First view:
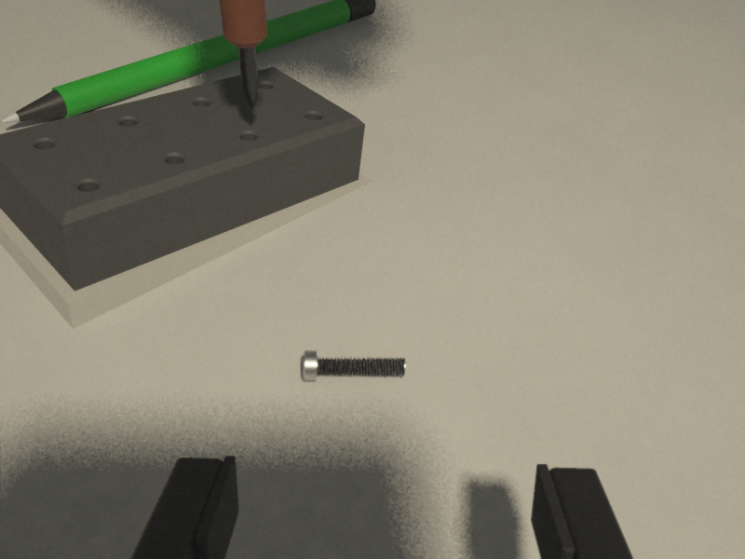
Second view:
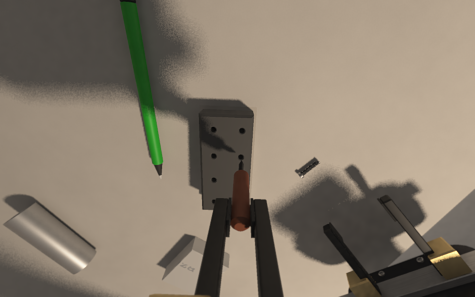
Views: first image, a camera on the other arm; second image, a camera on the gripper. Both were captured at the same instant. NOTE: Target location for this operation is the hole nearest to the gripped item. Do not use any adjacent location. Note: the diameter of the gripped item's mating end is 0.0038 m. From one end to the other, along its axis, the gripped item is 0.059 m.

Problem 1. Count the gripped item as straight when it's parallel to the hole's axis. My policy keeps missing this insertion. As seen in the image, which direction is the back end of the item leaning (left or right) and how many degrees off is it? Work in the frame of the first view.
Left, 5 degrees
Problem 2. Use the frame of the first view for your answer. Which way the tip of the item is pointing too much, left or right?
It points too much to the right.
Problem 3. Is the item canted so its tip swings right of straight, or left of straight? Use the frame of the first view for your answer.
Right
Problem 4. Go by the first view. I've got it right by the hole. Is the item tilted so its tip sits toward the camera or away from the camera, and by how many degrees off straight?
Tip away from the camera, 5°
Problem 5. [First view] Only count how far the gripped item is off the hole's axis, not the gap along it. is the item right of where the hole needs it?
yes
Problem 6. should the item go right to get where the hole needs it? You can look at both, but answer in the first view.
no
